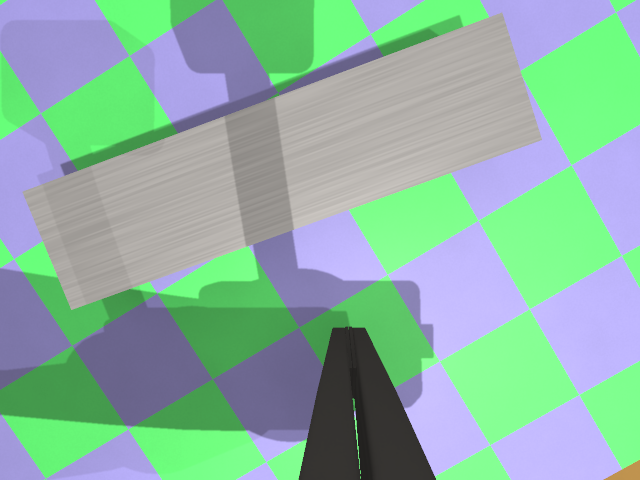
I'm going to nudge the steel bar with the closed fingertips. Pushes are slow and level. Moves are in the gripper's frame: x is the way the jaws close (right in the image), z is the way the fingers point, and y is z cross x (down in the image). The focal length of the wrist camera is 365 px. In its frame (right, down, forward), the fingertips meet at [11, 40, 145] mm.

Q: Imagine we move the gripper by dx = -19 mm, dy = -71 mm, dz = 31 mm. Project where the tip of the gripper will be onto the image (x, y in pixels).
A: [298, 144]

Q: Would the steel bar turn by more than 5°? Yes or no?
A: Yes

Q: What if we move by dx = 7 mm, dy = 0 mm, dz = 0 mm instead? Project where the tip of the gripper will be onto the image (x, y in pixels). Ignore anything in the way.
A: [366, 341]

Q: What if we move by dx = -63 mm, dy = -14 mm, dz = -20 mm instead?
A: [161, 353]

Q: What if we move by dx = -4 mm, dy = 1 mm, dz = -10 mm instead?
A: [338, 362]

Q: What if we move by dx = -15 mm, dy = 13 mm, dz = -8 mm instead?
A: [309, 381]

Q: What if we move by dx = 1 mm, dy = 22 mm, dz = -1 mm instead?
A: [348, 383]
